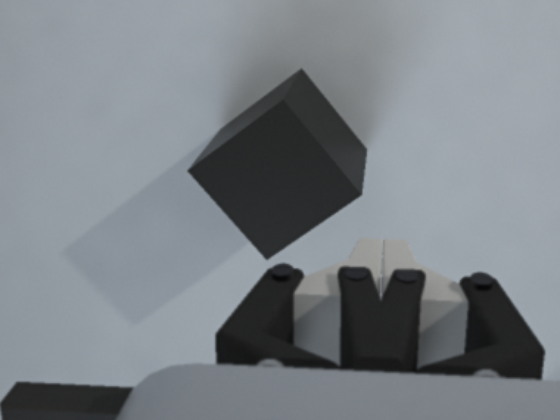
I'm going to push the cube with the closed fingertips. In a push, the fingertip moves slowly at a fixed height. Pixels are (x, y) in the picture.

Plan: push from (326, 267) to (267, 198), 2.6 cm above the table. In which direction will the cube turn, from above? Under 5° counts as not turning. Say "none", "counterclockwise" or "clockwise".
clockwise
